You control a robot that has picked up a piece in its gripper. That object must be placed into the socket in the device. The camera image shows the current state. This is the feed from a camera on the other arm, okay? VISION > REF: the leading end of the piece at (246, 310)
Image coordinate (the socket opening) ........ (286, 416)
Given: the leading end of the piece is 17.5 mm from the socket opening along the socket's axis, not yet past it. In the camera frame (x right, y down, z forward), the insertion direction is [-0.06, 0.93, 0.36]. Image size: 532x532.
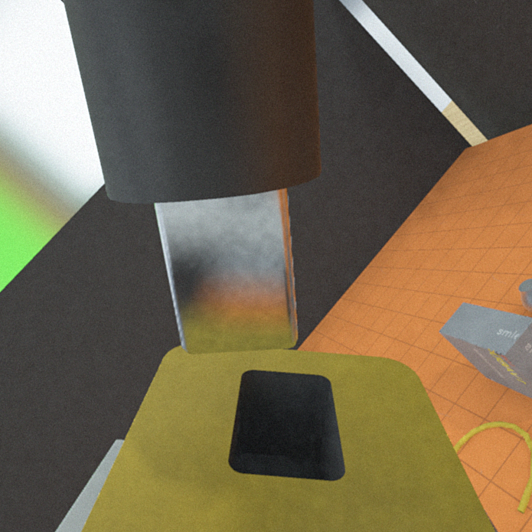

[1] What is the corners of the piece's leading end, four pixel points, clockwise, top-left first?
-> (211, 284), (292, 278), (295, 348), (184, 354)
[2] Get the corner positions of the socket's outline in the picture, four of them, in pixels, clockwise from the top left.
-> (242, 368), (329, 375), (347, 482), (226, 472)
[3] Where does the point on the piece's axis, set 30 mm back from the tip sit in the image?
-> (213, 43)
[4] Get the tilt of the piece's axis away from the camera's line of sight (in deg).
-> 64 degrees
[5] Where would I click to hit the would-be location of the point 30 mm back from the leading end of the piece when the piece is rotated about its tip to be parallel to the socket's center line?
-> (261, 42)
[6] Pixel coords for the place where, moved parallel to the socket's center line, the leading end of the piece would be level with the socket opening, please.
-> (240, 423)
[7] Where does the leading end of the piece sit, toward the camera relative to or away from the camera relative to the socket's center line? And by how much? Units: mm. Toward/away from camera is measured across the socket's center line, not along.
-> Toward, 2.4 mm
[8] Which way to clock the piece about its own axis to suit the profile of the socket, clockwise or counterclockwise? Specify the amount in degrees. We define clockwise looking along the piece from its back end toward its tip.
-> 0 degrees
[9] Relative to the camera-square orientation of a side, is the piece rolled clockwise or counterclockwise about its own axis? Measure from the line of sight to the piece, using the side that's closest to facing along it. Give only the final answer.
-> Clockwise
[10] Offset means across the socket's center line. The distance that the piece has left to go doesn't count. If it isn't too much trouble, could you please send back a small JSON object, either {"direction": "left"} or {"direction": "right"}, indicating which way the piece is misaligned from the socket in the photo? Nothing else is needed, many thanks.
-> {"direction": "left"}
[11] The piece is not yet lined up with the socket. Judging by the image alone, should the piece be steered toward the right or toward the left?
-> Toward the right
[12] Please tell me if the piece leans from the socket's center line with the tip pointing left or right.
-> Right
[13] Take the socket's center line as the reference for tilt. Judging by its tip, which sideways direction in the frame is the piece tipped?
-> Right
